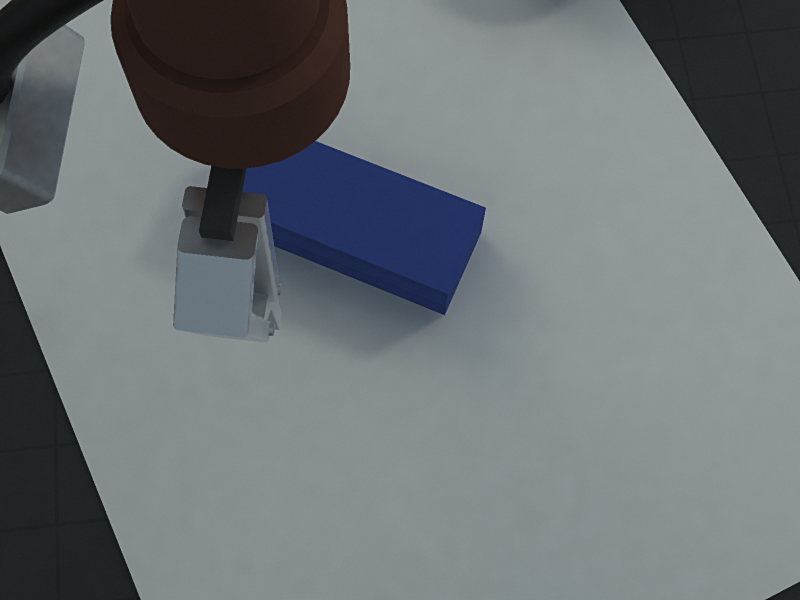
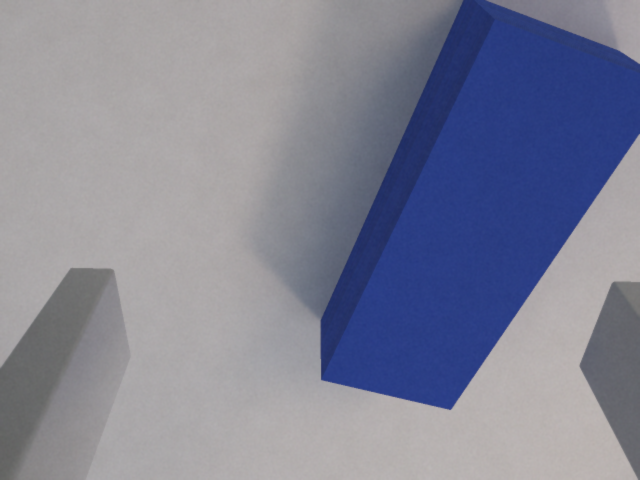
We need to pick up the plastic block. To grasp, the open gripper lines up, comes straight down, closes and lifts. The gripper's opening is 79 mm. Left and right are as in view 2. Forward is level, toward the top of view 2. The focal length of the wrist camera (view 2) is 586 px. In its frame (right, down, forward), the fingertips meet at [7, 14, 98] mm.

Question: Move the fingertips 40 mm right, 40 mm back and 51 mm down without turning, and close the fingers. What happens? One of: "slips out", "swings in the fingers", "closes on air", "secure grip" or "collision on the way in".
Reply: closes on air
